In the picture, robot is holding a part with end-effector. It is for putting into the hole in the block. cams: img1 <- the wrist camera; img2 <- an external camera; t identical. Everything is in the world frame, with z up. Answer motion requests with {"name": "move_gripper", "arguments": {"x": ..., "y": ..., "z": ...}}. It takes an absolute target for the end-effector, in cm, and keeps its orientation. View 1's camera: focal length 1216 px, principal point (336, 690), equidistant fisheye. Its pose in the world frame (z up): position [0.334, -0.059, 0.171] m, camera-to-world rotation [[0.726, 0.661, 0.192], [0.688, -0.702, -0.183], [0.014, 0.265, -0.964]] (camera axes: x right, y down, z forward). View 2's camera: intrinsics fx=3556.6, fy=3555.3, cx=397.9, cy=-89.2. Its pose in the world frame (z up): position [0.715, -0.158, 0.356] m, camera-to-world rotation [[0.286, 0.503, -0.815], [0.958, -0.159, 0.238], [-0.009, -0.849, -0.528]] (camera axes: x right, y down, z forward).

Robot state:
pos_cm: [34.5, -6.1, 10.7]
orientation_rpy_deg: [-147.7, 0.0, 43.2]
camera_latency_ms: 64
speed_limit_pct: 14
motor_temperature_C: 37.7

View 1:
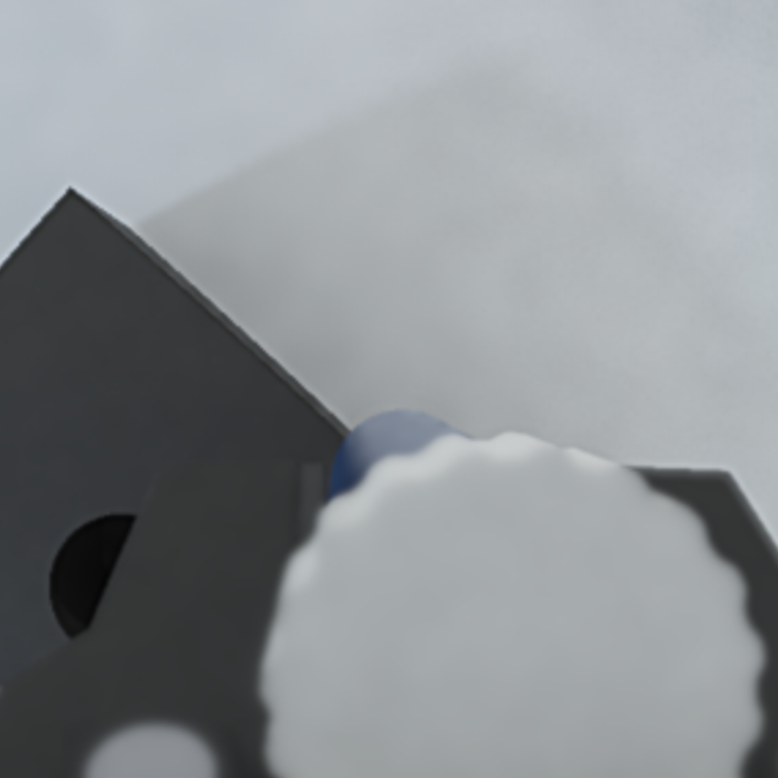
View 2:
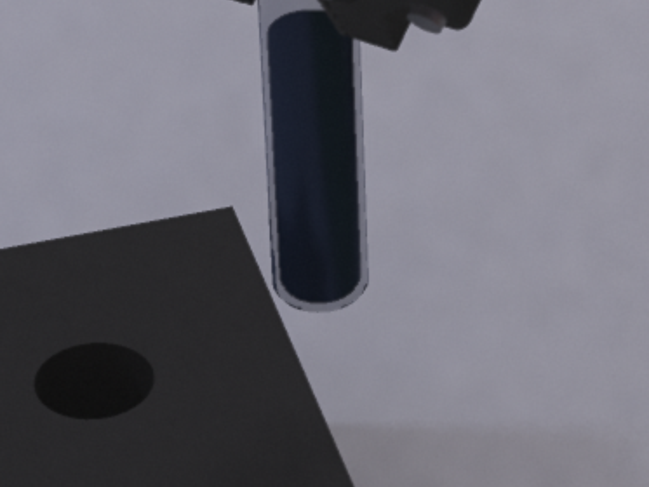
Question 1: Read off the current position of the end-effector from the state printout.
[34.5, -6.1, 10.7]
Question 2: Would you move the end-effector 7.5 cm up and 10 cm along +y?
{"name": "move_gripper", "arguments": {"x": 34.5, "y": 3.9, "z": 18.2}}
